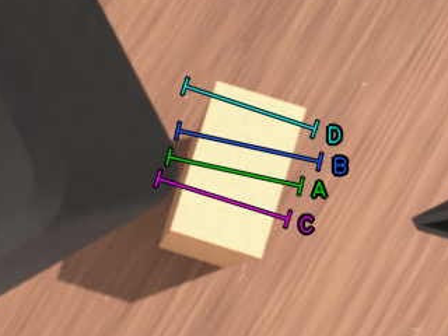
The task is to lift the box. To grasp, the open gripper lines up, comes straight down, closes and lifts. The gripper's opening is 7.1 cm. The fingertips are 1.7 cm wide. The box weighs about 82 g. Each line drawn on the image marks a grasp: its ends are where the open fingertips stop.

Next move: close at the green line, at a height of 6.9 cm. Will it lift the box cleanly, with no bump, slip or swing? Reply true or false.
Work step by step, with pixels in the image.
Open fingertips: (168, 157) and (300, 186)
Way in: clear.
The fingers overlap it by 2.8 cm from their tips.
Width at the pads: 4.5 cm
Once gripped, the pads press on it head-on.
Weight: about 82 g
Center of mass: (221, 187), 0.5 cm horizontally from the middle of where it's gripped
The pads can hold that.
Answer: true
